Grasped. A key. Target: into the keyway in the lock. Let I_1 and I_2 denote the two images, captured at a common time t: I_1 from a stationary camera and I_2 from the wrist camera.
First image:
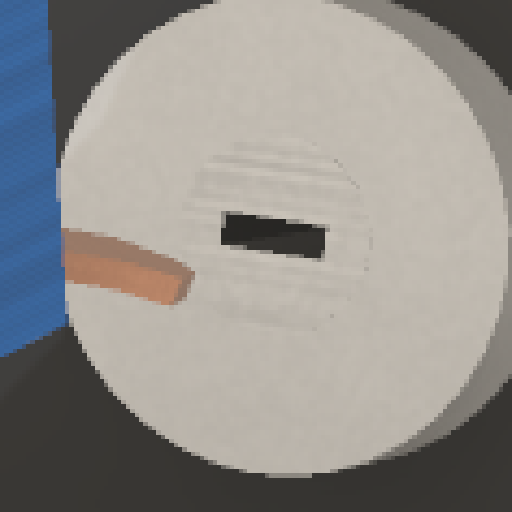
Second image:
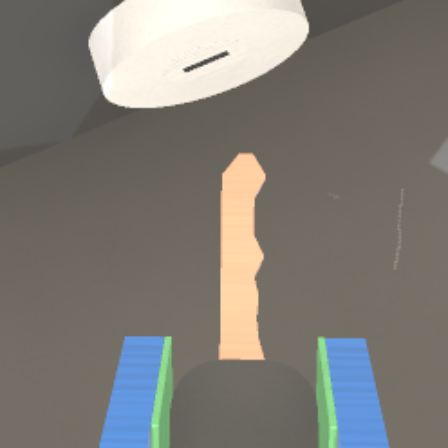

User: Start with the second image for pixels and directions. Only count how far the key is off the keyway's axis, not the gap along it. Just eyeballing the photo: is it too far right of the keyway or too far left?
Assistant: It's too far right.

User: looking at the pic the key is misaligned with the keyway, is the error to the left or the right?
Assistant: to the right

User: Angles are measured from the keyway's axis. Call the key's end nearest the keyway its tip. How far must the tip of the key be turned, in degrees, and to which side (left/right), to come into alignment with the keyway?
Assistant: 17 degrees, left

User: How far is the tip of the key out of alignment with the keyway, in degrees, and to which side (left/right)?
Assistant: 17 degrees, right

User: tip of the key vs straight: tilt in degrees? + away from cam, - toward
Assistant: +5°

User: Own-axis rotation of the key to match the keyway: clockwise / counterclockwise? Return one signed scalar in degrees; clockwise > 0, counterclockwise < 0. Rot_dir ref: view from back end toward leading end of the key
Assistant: -17

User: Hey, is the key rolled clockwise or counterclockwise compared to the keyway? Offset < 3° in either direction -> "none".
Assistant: clockwise

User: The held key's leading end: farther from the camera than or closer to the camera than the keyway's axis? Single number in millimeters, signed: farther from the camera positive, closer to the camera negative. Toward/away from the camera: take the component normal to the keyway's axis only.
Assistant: 1.3

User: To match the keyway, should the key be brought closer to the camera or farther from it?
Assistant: Closer
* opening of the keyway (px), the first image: (273, 235)
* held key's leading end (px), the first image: (178, 279)
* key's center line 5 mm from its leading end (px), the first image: (121, 269)
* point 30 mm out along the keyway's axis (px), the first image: (43, 271)
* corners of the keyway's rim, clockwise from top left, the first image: (224, 211), (327, 226), (323, 260), (220, 244)
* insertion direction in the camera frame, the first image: [0.63, -0.05, 0.77]
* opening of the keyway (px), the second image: (206, 61)
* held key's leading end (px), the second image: (245, 156)
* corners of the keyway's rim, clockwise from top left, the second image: (181, 69), (226, 50), (230, 54), (186, 72)
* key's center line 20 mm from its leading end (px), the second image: (244, 297)
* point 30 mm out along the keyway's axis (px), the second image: (272, 263)
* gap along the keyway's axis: 14.3 mm
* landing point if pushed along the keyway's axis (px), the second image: (214, 62)
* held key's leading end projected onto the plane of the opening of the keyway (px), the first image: (284, 262)

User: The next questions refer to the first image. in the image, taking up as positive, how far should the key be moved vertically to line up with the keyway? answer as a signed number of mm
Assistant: +1.7 mm
